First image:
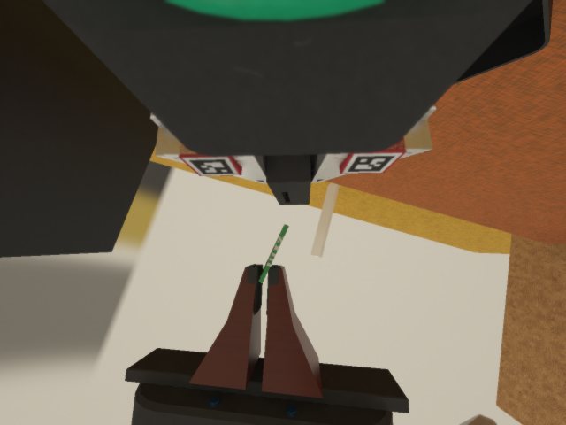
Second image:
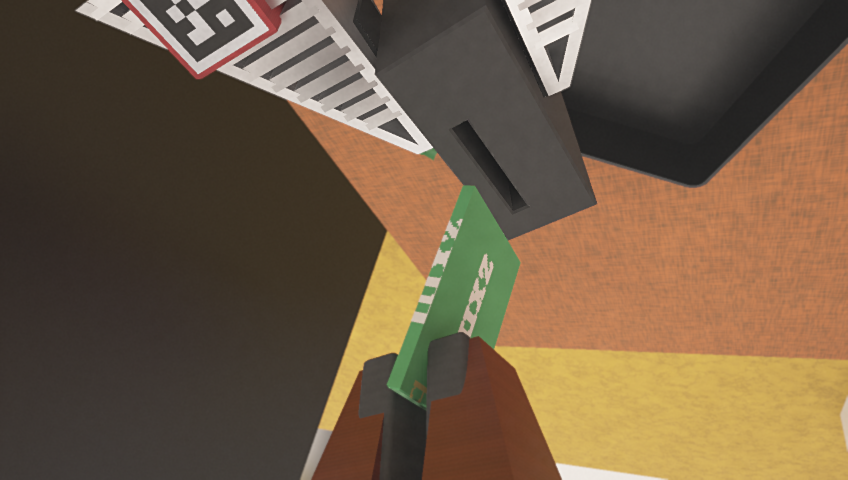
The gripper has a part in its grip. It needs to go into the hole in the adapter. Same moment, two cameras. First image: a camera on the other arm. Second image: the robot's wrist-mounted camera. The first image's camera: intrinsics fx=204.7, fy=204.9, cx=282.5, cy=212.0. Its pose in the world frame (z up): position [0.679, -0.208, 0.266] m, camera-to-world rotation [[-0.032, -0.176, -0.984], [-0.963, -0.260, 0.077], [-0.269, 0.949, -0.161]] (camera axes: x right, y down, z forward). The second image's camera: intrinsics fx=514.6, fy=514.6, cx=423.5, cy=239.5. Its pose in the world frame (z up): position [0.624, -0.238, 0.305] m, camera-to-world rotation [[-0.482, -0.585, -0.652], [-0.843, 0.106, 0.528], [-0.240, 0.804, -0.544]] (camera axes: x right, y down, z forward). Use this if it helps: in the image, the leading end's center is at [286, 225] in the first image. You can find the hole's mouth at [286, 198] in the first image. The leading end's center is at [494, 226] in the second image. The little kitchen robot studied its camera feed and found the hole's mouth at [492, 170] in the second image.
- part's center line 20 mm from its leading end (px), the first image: [271, 257]
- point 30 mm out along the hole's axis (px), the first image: [287, 248]
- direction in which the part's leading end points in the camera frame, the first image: [0.43, -0.90, 0.07]
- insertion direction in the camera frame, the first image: [-0.01, -0.98, 0.18]
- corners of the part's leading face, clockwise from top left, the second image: [463, 184], [475, 184], [521, 261], [510, 260]
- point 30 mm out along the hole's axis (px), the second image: [510, 297]
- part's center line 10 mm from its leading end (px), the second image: [477, 278]
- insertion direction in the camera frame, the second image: [0.00, -0.74, 0.67]
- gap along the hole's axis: 0.0166 m
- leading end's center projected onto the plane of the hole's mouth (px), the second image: [486, 163]
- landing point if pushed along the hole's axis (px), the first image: [286, 197]
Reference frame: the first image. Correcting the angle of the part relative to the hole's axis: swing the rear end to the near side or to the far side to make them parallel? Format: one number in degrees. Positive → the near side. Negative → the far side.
5
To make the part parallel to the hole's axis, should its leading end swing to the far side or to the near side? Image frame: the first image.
far side
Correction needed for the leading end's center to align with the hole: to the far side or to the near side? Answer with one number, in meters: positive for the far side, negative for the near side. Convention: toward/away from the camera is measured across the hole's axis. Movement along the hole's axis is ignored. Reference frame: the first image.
0.0022
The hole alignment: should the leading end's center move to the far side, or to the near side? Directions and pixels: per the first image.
far side
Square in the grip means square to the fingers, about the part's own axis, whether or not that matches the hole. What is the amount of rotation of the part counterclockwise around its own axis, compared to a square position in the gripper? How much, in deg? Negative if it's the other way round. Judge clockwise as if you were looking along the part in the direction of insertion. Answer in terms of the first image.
-9
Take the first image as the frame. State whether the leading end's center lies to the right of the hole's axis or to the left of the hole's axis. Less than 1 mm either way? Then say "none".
none
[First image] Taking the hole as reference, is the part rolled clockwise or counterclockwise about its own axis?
clockwise
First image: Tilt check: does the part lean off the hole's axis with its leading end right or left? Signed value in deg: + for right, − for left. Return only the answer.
26
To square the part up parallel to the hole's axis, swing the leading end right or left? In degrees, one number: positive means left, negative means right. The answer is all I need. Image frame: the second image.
23
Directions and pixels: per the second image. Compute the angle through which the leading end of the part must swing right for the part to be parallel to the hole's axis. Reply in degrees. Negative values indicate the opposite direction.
-23
